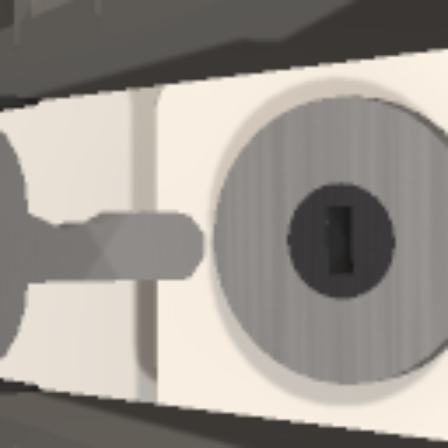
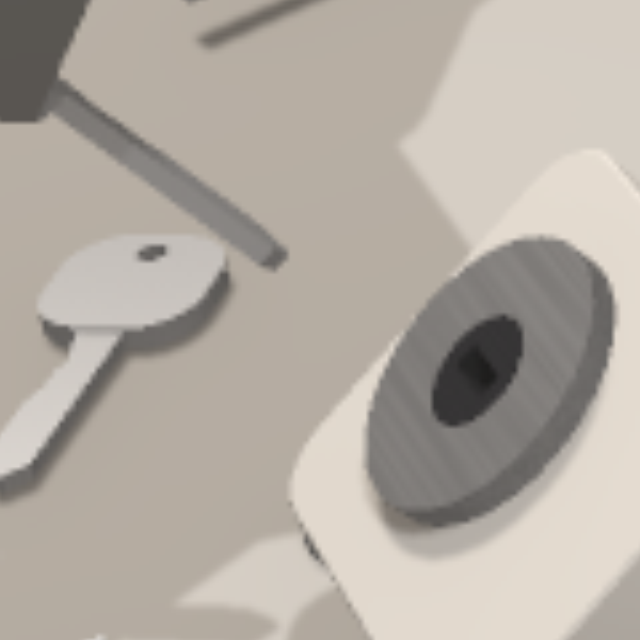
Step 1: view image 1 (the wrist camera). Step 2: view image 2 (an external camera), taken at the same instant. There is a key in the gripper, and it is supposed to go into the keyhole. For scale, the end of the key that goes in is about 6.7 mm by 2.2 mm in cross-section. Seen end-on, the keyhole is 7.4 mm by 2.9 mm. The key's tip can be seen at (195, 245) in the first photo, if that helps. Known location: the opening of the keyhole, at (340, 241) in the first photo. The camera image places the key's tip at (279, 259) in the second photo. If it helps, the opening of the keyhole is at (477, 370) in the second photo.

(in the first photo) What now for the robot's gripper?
Swing the key's rear end 2° down in the image, pivoting on its leading end. Move the key 1 mm down in the image and 3 mm towards the camera. Then guide it straight in.
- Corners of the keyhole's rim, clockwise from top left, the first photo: (327, 207), (352, 207), (352, 275), (328, 274)
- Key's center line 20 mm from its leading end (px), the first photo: (84, 245)
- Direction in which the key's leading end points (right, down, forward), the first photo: [0.65, 0.00, 0.76]
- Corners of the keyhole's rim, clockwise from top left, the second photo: (475, 343), (498, 376), (479, 398), (456, 365)
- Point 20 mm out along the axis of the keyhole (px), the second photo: (341, 269)
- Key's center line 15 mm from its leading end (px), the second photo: (169, 177)
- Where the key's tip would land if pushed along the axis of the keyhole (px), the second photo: (456, 390)
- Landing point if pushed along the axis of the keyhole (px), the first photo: (315, 235)

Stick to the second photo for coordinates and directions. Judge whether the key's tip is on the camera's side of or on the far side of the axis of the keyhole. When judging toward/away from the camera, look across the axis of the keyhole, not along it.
Far side

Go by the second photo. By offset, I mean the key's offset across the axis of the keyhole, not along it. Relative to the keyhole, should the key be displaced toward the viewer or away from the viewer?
Toward the viewer
